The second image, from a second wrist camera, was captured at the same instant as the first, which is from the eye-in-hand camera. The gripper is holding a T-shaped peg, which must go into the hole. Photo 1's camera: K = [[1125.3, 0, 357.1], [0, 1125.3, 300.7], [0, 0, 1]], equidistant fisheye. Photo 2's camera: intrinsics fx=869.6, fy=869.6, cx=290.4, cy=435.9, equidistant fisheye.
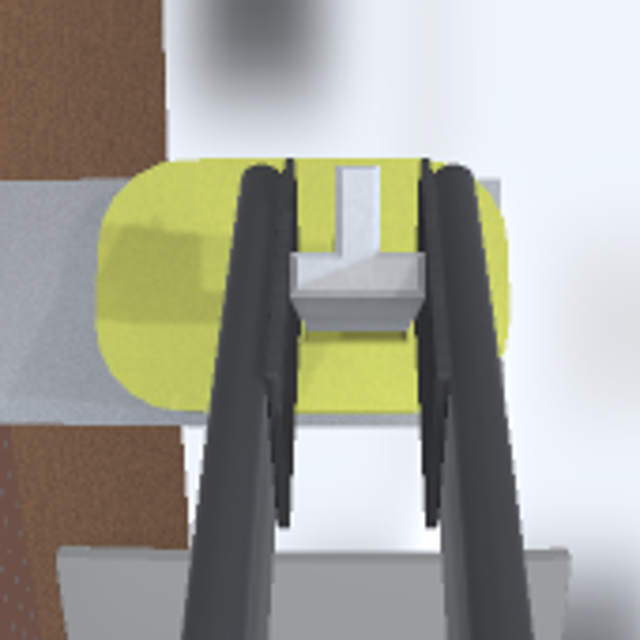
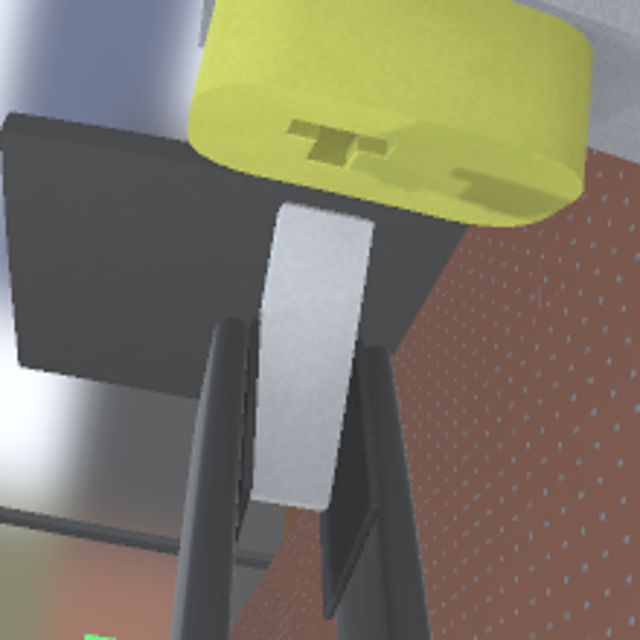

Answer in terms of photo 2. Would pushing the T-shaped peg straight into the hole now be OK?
Yes. It's lined up and straight, so slide it straight in.
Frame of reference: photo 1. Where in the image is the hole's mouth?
(354, 289)
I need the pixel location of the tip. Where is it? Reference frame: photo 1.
(357, 282)
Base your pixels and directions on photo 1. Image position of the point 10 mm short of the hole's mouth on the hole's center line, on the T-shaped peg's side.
(354, 279)
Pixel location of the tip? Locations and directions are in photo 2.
(320, 221)
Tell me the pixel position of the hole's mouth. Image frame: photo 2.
(335, 149)
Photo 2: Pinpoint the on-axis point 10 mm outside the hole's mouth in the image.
(323, 217)
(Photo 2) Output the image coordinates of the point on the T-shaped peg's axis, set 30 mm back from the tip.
(283, 445)
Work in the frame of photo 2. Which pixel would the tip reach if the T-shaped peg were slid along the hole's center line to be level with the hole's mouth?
(333, 147)
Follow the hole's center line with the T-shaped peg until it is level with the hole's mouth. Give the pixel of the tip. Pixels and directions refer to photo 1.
(356, 293)
